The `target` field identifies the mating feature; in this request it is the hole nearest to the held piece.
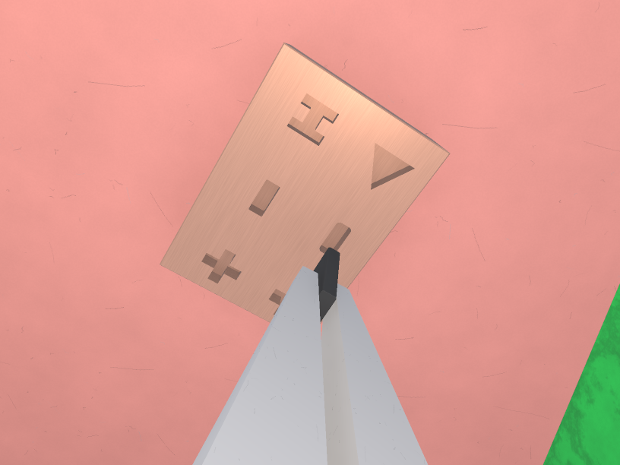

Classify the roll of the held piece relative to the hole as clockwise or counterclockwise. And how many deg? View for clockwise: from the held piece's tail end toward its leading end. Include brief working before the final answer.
Across its leading end, its midline runs from (319, 260) to (331, 267)
Matched to the hole, that would run from (320, 260) to (331, 267)
So it's rolled about 2° counterclockwise
Answer: 2 degrees counterclockwise
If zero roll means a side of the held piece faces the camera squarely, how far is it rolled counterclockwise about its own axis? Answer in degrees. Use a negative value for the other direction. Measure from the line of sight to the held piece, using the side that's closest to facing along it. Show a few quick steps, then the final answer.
Across its leading end, its midline runs from (319, 260) to (331, 267)
Square to the camera, that would run from (319, 262) to (332, 264)
So it's rolled about 22° clockwise
Answer: -22
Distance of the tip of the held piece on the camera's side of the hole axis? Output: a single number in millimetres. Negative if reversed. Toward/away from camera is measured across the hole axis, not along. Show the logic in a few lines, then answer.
Leading end at (325, 263), hole at (335, 239)
Gap along the axis ≈ 19.3 mm
Pushed straight in, it lands at (325, 244)
Its miss has a component of 4.2 px away from the camera
Scale that way ≈ 1.88 px/mm
Offset = 4.2 / 1.88 = 2.2 mm
Answer: -2.2
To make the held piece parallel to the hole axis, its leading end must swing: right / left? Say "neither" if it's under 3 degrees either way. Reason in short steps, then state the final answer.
Leading end at (325, 263)
30 mm back along its center line: (319, 300)
If it were straight, that would be at (325, 304)
The difference has a component of 5.6 px left
At about 2.74 px/mm, that's 5.6 / 2.74 = 2.0 mm
Its tail end leans asin(2.0 / 30) = 4° that way, so its leading end points right
Answer: left
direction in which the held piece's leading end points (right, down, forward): [0.08, -0.28, 0.96]
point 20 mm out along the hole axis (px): (336, 259)
